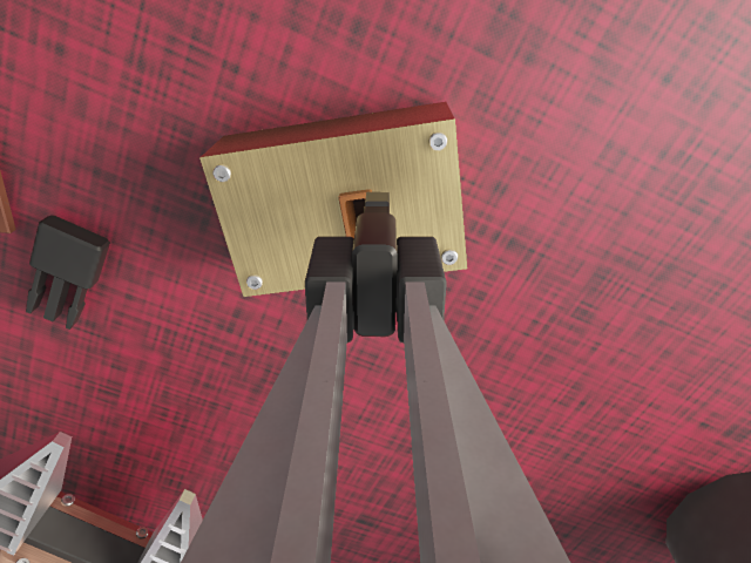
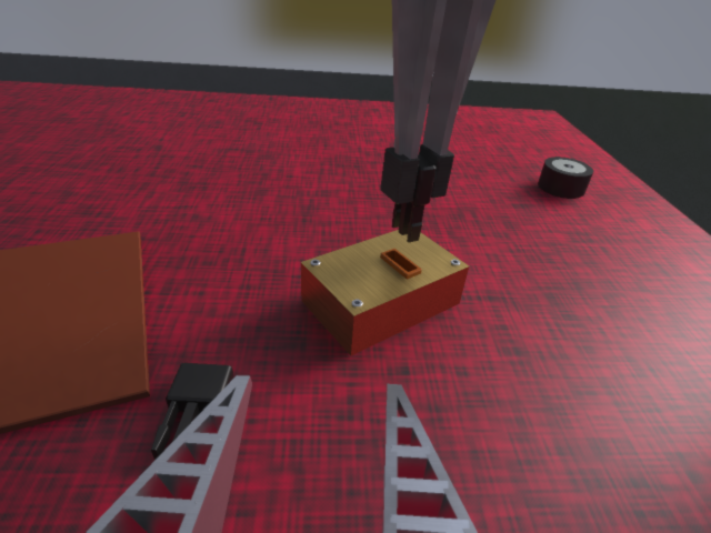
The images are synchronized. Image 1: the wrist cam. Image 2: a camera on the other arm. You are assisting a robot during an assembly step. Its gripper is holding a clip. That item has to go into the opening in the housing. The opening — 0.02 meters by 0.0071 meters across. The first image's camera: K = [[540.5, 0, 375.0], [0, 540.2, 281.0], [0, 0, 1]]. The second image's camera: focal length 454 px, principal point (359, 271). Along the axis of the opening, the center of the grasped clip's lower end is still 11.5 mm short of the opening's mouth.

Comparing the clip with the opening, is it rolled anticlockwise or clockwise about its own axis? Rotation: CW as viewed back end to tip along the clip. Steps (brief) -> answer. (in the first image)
Across its tip, its midline runs from (366, 221) to (389, 221)
Matched to the opening, that would run from (366, 222) to (389, 219)
So it's rolled about 9° clockwise
So: Clockwise

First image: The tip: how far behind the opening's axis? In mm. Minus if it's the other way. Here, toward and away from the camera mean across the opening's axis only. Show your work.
The first image: tip at (377, 221), opening at (360, 229)
The second image: tip at (405, 233), opening at (400, 260)
Let g be the gap along the axis, d the offset away from the first image's camera, and s the offset to the right in the first image
s ≈ 4.9 mm
In the first image it looks -2.9 mm out along the axis: 0.4 g + 0.92 d - 0.03 s = -2.9
In the second image it looks 14.8 mm out along the axis: 0.82 g - 0.48 d + 0.29 s = 14.8
Solving: g = 11.6 mm, d = -8.0 mm
So: -8.0

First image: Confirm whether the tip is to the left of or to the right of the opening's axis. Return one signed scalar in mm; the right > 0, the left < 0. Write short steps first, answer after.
Tip at (377, 221), opening at (360, 229)
Gap along the axis ≈ 11.5 mm
Pushed straight in, it lands at (378, 206)
Its miss has a component of 15.7 px to the right
Scale that way ≈ 3.22 px/mm
Offset = 15.7 / 3.22 = 4.9 mm
So: 4.9

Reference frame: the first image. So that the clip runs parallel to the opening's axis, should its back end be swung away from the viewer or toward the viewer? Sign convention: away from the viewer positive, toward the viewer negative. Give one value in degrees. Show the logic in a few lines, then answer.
If it were straight, the clip would be seen about 22° from end-on
It's seen about 22° from end-on
Its back end leans 22 - 22 = 0°
So: 0

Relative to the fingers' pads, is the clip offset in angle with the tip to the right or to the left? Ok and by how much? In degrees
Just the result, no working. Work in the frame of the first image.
Right, 1°
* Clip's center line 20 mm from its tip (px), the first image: (376, 251)
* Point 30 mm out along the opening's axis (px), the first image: (355, 274)
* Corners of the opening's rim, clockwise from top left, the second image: (384, 253), (394, 249), (418, 268), (408, 272)
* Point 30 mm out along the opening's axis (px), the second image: (408, 211)
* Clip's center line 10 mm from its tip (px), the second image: (407, 216)
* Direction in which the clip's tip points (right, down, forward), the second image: [-0.07, 0.80, 0.60]
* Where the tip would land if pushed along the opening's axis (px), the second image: (402, 251)
